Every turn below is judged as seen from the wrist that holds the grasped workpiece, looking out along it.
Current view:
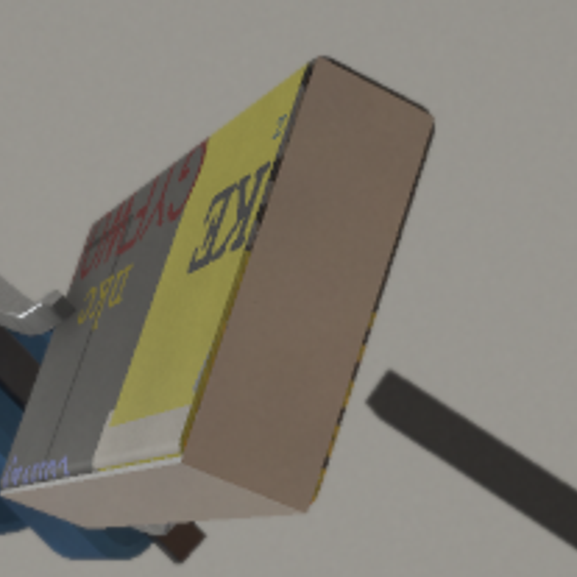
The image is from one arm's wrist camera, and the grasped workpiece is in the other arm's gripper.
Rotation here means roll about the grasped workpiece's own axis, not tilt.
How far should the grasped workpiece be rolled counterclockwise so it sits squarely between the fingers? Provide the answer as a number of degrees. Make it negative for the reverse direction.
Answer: +24

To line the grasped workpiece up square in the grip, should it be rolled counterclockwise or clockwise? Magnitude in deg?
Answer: 24° counterclockwise
